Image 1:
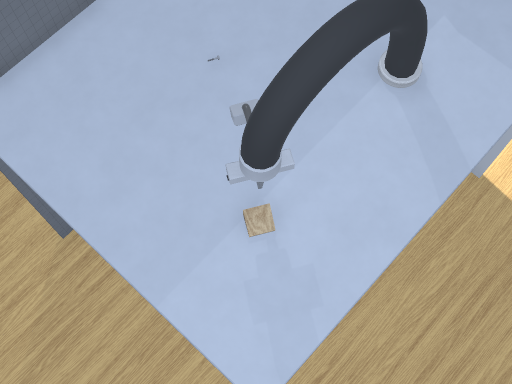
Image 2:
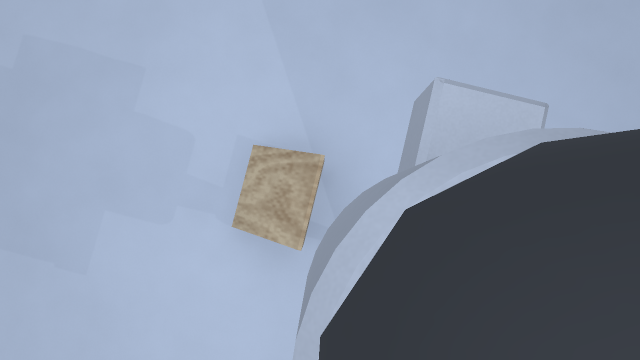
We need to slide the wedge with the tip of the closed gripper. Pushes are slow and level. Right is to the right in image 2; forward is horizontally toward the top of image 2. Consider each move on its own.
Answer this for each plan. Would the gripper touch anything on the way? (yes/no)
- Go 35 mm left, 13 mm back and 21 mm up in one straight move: no
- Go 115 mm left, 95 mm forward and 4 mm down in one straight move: yes
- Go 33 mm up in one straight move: no
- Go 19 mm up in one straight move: no
